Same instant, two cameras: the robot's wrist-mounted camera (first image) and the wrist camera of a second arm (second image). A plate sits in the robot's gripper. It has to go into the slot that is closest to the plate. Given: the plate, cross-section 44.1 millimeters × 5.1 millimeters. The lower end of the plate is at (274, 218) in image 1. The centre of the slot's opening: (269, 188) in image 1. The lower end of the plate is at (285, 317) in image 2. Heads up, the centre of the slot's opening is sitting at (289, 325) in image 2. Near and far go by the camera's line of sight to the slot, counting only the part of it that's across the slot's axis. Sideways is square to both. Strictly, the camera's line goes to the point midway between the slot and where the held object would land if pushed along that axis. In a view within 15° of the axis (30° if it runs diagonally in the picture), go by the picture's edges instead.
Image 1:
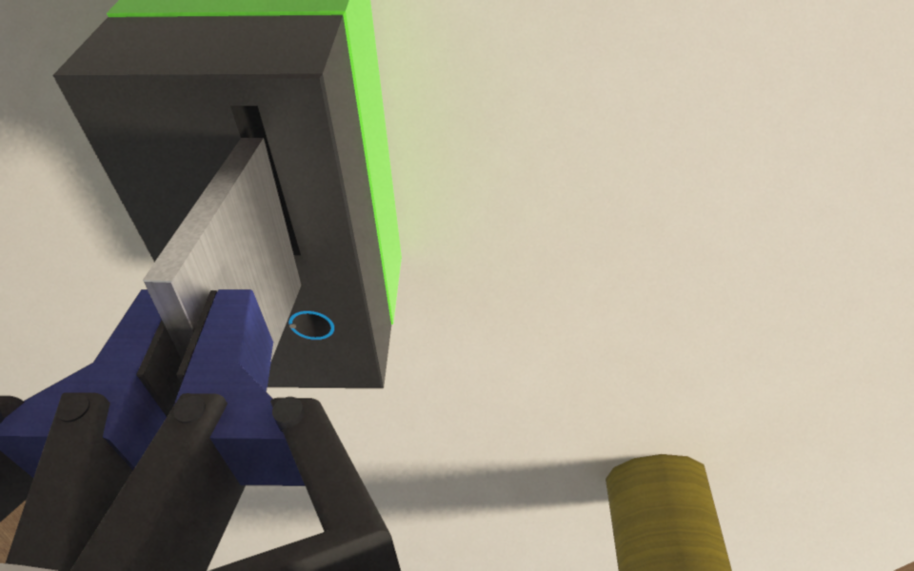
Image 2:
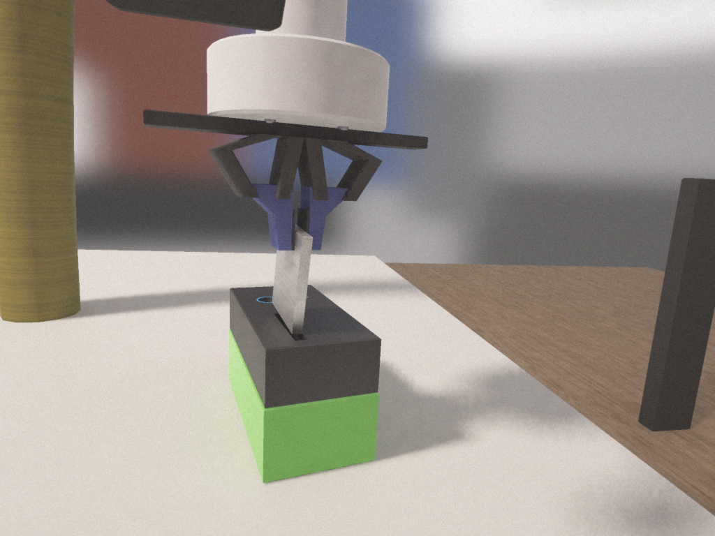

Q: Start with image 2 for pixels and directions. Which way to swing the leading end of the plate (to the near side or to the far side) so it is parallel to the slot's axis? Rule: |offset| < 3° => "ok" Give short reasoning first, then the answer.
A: If it were straight, the plate would be seen about 73° from end-on
It's seen about 68° from end-on
Its back end leans 73 - 68 = 5° to the near side, so its leading end points to the far side
So: near side

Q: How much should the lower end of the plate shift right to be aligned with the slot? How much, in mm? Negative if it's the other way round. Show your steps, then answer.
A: Leading end at (285, 317), slot at (289, 325)
Gap along the axis ≈ 2.3 mm
Pushed straight in, it lands at (285, 321)
Its miss has a component of 3.4 px left
Scale that way ≈ 1.93 px/mm
Offset = 3.4 / 1.93 = 1.8 mm
So: 1.8

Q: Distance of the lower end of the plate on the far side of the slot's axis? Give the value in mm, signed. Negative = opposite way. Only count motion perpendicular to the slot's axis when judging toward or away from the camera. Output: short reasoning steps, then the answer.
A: Image 2: leading end at (285, 317), slot at (289, 325)
Image 1: leading end at (274, 218), slot at (269, 188)
Let g be the gap along the axis, d the offset away from image 2's camera, and s the offset to the right in image 2
s ≈ -1.8 mm
In image 2 it looks 4.4 mm out along the axis: 0.95 g + 0.31 d = 4.4
In image 1 it looks 6.4 mm out along the axis: 0.67 g + 0.72 d + 0.18 s = 6.4
Solving: g = 2.3 mm, d = 7.2 mm
So: 7.2

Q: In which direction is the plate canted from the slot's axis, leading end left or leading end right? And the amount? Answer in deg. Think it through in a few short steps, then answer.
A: Leading end at (285, 317)
30 mm back along its center line: (291, 262)
If it were straight, that would be at (287, 261)
The difference has a component of 4.2 px right
At about 1.96 px/mm, that's 4.2 / 1.96 = 2.1 mm
Its back end leans asin(2.1 / 30) = 4° that way, so its leading end points left
So: 4° left

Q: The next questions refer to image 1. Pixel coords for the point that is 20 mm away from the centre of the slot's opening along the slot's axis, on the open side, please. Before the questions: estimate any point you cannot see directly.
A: (248, 245)

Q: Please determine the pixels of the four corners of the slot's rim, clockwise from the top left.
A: (230, 105), (257, 105), (301, 255), (279, 255)

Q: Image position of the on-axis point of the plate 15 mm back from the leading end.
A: (254, 256)

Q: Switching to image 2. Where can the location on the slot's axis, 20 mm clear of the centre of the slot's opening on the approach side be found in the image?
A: (290, 287)

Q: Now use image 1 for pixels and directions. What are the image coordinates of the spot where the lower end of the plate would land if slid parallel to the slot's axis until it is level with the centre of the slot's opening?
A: (276, 212)

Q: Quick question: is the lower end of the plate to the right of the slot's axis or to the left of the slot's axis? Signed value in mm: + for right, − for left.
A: 3.3

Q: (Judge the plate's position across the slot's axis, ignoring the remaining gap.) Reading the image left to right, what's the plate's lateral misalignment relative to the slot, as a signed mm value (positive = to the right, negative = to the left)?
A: +3.3 mm
